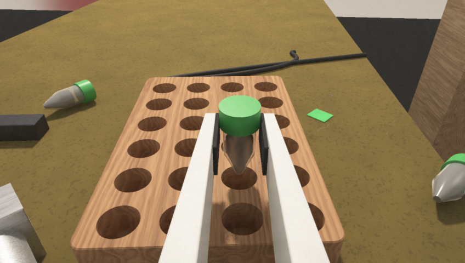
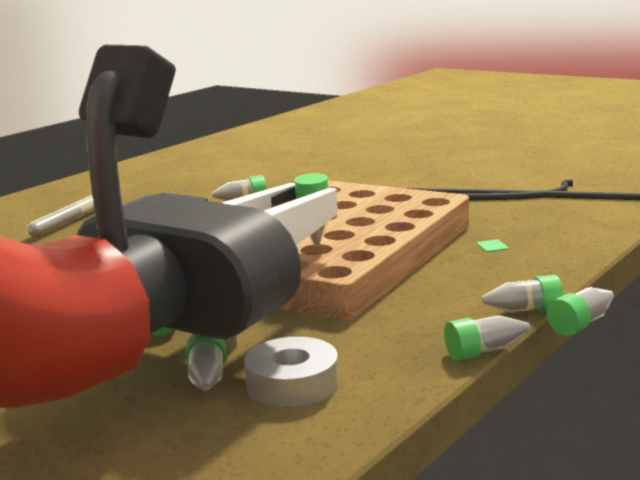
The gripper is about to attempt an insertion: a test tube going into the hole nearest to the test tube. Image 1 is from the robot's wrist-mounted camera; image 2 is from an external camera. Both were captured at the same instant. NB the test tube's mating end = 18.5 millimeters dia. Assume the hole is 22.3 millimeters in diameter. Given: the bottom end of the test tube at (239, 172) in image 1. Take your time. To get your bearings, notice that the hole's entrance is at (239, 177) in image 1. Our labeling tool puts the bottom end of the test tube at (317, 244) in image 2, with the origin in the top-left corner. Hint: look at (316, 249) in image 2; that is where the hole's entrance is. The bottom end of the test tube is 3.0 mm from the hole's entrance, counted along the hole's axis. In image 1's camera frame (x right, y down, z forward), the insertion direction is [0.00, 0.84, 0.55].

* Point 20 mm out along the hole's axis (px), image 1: (239, 150)
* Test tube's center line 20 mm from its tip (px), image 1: (239, 146)
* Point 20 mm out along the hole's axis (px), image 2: (314, 221)
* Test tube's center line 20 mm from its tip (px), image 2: (314, 217)
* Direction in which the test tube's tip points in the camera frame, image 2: [0.08, 0.93, 0.35]
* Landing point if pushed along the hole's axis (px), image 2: (317, 249)
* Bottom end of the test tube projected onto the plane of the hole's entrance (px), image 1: (239, 175)
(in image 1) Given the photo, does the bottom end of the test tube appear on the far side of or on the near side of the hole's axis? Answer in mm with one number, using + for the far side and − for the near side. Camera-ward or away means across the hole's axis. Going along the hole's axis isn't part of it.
1
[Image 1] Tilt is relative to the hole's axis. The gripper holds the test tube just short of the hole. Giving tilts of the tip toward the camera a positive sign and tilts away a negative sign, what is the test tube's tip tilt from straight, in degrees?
-3°
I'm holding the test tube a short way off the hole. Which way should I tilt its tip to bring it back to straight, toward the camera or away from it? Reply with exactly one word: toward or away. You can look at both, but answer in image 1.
toward
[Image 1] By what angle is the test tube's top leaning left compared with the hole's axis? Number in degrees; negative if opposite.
0
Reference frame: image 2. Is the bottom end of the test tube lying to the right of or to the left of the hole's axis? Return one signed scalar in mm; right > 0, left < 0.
1
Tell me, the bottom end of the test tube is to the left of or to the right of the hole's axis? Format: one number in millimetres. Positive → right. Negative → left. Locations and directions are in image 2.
1
